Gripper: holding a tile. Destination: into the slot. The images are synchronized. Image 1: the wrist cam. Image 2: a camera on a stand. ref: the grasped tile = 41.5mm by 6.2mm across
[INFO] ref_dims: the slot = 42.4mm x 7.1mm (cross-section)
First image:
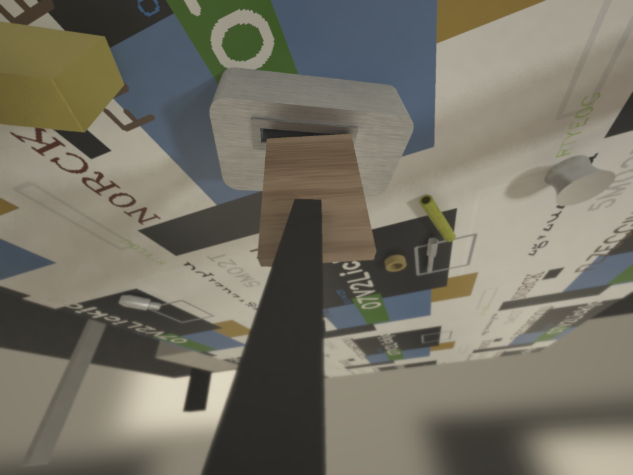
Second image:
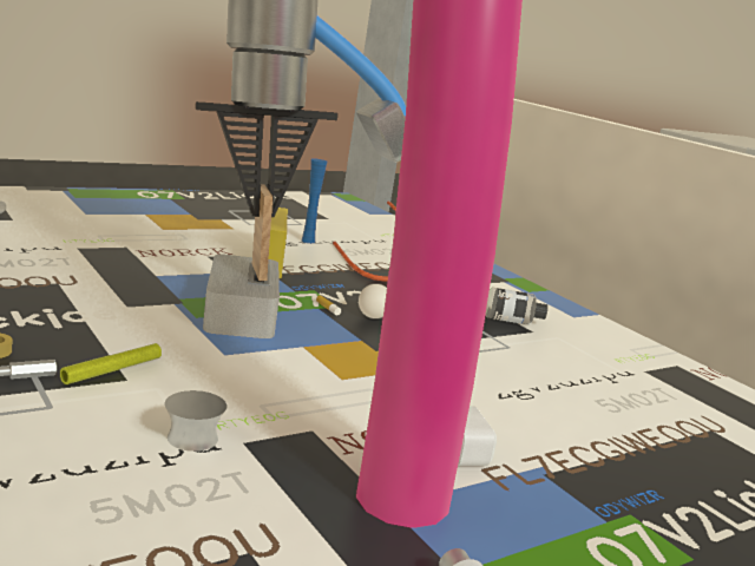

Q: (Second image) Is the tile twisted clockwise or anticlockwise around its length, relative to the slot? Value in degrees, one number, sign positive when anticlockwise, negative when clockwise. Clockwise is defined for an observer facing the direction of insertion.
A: 9
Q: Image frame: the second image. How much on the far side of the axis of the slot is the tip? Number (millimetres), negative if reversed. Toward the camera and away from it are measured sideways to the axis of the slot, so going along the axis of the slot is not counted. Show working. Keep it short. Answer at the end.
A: The second image: tip at (259, 272), slot at (259, 273)
The first image: tip at (309, 141), slot at (304, 139)
Let g be the gap along the axis, d the offset away from the second image's camera, and s the offset to the right in the second image
s ≈ 0.0 mm
In the second image it looks 0.7 mm out along the axis: 0.95 g + 0.31 d = 0.7
In the first image it looks 2.4 mm across the axis (right is positive): -0.99 d + 0.16 s = 2.4
Solving: g = 1.5 mm, d = -2.4 mm
Final answer: -2.4
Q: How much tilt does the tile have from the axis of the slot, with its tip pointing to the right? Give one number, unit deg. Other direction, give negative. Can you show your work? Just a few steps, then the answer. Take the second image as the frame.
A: Tip at (259, 272)
50 mm back along its center line: (263, 211)
If it were straight, that would be at (266, 212)
The difference has a component of 3.0 px to the left
At about 1.29 px/mm, that's 3.0 / 1.29 = 2.3 mm
Its back end leans asin(2.3 / 50) = 3° that way, so its tip points to the right
Final answer: 3
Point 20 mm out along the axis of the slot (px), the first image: (305, 164)
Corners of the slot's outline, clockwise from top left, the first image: (261, 129), (347, 136), (344, 148), (261, 142)
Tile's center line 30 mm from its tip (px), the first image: (312, 184)
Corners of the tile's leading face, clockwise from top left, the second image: (251, 264), (259, 264), (266, 280), (258, 280)
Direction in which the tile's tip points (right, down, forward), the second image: [-0.11, 0.94, 0.32]
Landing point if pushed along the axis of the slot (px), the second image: (259, 273)
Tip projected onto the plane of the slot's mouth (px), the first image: (309, 139)
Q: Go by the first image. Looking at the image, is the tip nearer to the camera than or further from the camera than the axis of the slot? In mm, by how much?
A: Further, 0.4 mm
